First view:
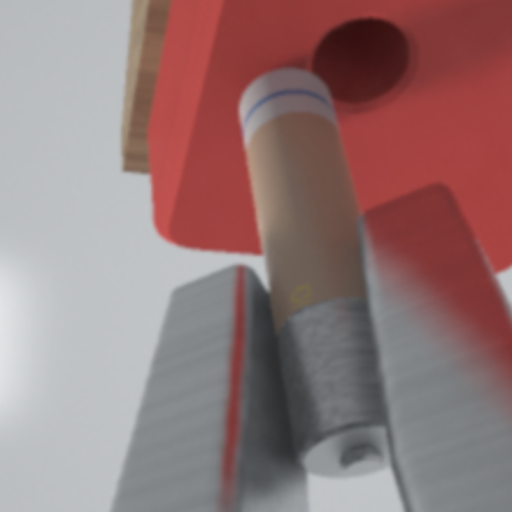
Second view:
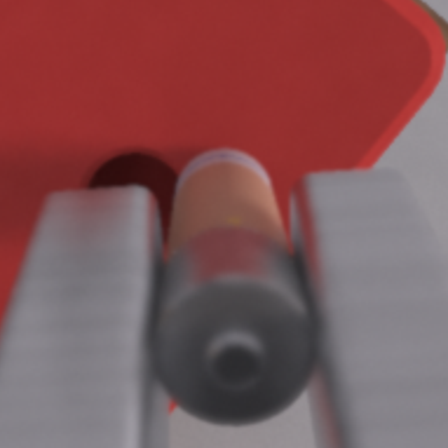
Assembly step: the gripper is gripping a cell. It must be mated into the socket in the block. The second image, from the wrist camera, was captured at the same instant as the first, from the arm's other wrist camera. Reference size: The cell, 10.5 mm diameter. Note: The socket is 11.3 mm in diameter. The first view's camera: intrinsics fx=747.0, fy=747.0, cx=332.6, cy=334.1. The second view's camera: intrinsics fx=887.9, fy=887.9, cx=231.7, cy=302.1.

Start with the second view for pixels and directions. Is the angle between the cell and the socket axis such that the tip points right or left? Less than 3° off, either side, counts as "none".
none
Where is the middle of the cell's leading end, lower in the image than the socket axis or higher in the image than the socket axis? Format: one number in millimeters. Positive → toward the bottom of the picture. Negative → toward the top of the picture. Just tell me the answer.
-1
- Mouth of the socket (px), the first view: (362, 67)
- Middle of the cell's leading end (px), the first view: (285, 105)
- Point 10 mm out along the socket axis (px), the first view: (381, 127)
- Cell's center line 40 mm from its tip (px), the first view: (350, 411)
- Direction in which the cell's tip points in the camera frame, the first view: [-0.18, -0.82, 0.54]
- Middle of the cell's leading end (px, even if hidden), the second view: (223, 196)
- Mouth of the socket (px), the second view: (135, 204)
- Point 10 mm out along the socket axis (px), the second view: (128, 229)
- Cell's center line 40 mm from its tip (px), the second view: (233, 332)
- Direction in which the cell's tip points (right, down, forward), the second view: [-0.03, -0.34, 0.94]
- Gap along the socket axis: 0 mm
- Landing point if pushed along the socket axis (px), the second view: (223, 195)
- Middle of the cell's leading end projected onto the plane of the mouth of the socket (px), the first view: (285, 104)
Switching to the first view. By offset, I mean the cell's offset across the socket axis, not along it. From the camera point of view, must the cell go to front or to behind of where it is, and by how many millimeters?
To front, 2 mm
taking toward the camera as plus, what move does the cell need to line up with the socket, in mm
+2 mm
